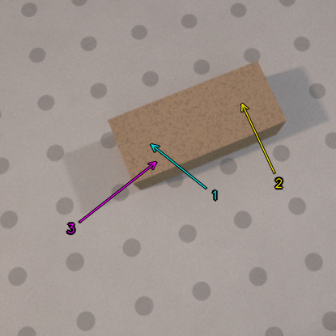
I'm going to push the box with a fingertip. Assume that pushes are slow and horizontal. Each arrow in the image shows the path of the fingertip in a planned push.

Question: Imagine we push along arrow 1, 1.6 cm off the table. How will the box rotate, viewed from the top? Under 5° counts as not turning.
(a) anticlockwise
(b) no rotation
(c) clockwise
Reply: c
